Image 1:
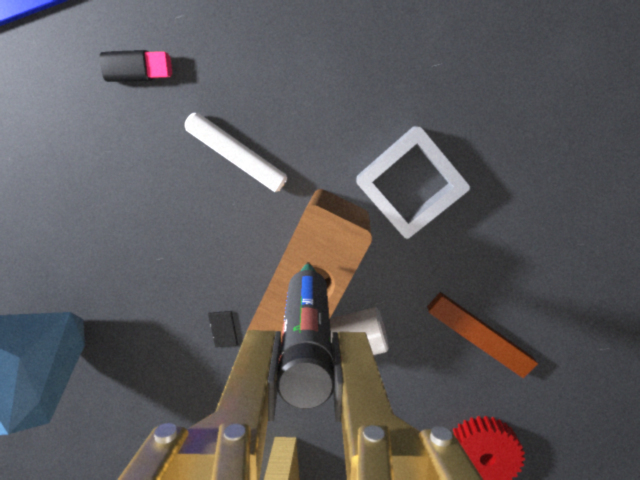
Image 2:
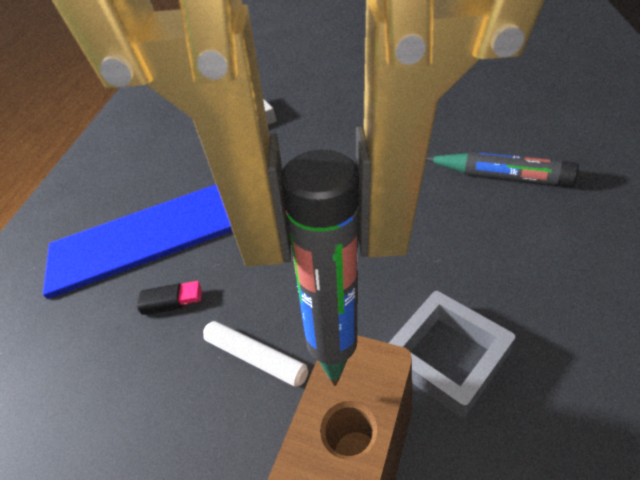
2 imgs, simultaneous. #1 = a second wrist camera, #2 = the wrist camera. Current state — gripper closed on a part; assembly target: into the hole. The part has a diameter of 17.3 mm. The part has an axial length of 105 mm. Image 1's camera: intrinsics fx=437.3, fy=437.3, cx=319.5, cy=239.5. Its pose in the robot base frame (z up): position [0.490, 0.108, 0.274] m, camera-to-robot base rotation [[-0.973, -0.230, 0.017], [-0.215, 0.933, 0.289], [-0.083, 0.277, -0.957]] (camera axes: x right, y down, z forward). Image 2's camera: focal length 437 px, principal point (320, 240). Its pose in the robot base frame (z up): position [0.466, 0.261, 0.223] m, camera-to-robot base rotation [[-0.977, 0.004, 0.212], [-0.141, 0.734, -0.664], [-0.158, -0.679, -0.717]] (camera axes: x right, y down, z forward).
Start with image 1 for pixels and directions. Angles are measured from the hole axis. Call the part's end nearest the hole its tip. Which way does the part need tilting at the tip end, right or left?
Right
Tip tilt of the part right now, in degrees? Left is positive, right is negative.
+6°
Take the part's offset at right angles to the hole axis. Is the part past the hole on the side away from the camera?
No
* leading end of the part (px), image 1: (308, 263)
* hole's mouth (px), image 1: (314, 284)
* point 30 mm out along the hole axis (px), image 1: (309, 307)
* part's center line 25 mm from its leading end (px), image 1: (307, 281)
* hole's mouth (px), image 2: (348, 429)
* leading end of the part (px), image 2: (335, 383)
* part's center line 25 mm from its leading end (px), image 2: (332, 352)
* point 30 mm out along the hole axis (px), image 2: (338, 396)
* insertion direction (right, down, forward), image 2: [0.16, 0.68, 0.72]
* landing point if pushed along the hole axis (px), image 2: (337, 392)
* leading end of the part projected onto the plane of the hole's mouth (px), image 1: (309, 258)
